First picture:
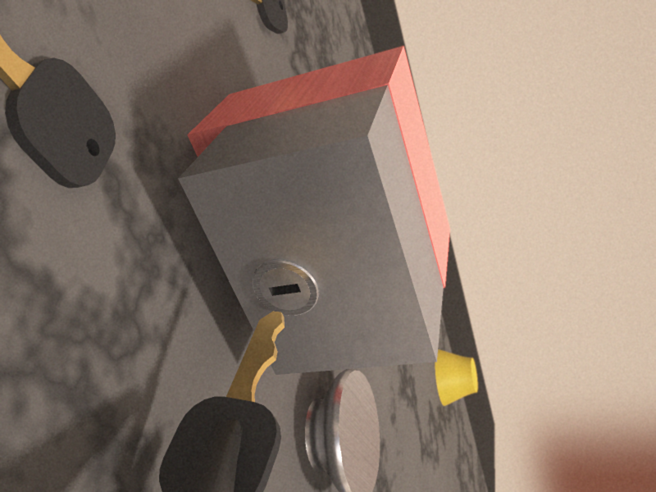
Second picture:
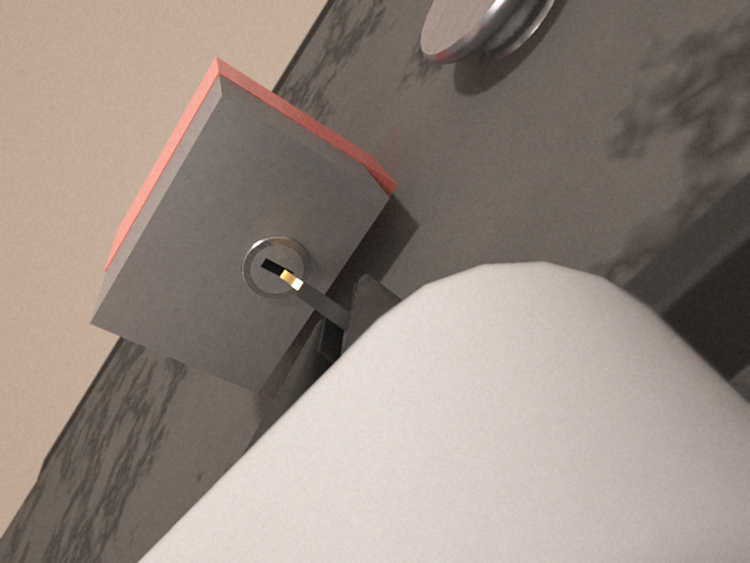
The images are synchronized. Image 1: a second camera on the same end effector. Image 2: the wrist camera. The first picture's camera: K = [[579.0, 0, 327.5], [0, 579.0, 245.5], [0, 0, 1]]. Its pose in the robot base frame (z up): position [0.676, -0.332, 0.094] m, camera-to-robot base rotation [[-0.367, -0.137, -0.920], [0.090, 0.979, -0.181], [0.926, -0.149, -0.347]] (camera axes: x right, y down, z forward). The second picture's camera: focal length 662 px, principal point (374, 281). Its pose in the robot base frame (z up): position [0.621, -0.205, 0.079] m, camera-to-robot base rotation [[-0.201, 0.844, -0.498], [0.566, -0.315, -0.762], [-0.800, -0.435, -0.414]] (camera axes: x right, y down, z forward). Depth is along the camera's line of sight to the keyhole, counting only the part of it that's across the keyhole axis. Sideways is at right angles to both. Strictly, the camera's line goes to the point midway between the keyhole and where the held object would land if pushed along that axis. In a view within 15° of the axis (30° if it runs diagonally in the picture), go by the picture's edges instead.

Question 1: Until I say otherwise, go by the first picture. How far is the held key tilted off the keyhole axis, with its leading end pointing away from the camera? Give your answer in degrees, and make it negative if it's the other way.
-17.5
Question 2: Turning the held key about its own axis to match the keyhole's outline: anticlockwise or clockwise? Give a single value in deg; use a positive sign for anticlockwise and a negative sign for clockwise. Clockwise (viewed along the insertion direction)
+7.3
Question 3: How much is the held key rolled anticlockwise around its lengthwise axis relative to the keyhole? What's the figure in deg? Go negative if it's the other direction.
-7.3
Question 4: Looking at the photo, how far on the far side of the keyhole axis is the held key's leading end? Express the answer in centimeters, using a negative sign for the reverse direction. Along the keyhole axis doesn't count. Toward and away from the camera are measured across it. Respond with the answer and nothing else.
+0.18
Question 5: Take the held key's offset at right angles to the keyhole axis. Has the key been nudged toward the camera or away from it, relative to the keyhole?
Away from it
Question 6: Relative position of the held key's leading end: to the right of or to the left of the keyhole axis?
Right
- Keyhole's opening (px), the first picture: (284, 289)
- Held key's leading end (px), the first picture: (278, 314)
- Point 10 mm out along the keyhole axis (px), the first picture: (273, 314)
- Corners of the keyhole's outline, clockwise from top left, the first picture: (268, 287), (297, 283), (301, 291), (272, 295)
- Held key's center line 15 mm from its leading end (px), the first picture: (257, 365)
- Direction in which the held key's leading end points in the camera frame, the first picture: [0.29, -0.75, 0.59]
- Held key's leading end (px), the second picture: (285, 275)
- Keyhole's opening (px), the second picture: (277, 269)
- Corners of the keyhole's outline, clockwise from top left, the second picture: (265, 257), (294, 272), (288, 281), (260, 266)
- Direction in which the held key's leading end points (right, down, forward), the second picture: [-0.49, -0.28, 0.82]
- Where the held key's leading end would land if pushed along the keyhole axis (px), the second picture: (282, 263)
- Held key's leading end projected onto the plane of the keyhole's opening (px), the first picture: (286, 296)
